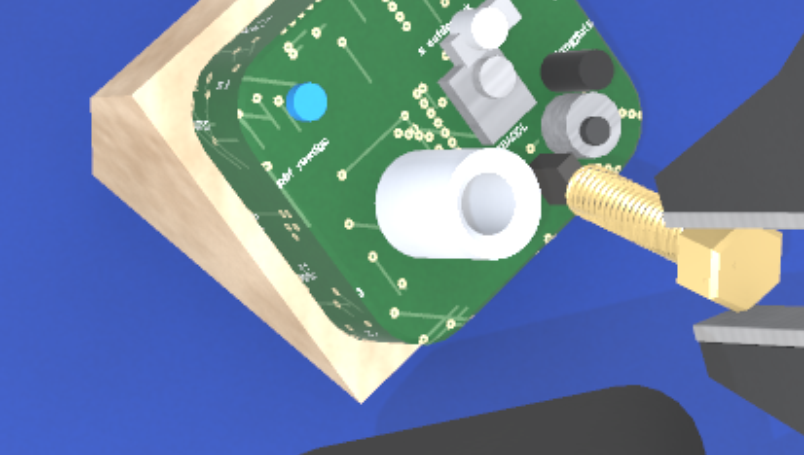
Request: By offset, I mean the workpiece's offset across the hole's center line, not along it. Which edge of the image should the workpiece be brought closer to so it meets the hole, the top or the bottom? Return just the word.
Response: bottom

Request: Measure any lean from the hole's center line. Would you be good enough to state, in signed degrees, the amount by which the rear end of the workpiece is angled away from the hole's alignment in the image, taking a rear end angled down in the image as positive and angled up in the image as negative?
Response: +17.3°

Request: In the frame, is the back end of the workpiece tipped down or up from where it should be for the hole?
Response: down

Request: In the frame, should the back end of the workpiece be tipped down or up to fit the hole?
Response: up

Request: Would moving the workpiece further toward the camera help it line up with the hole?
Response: Yes

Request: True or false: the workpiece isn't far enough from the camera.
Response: False

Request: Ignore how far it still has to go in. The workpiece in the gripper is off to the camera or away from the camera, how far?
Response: Away from the camera, 0.8 mm.

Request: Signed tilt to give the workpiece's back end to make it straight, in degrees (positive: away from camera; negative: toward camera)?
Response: -6.5°

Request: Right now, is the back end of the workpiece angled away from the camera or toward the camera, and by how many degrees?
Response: Away from the camera, 6.5 degrees
